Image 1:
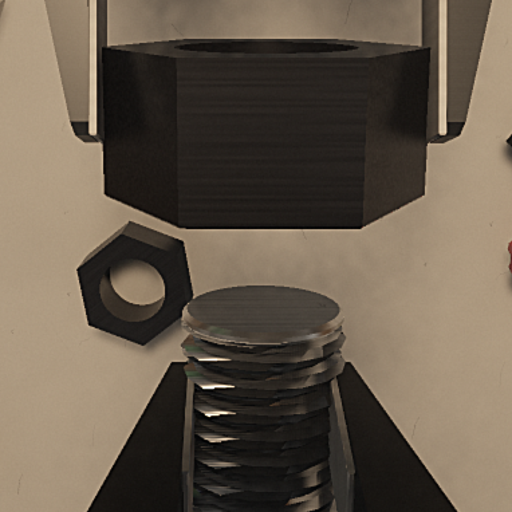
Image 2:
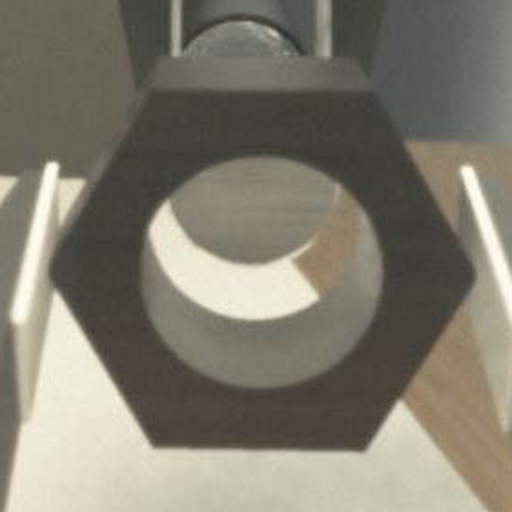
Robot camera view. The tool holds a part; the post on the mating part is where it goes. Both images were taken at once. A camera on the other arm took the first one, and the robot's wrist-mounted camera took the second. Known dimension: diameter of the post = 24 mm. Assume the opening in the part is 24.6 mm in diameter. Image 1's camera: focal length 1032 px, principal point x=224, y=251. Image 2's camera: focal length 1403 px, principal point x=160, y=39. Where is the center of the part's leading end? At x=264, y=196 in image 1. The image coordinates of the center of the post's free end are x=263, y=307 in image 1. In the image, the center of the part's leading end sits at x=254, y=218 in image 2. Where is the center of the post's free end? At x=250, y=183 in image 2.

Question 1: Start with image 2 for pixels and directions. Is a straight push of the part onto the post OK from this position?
Yes. It's lined up and straight, so push it straight on.
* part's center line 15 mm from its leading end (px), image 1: x=265, y=87
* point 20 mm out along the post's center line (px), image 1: x=264, y=168
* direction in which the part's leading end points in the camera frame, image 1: [0.00, 0.97, 0.26]
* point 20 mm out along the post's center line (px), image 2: x=255, y=227
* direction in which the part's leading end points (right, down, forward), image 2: [0.04, -0.15, 0.99]
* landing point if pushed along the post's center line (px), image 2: x=250, y=182
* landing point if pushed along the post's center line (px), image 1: x=263, y=307
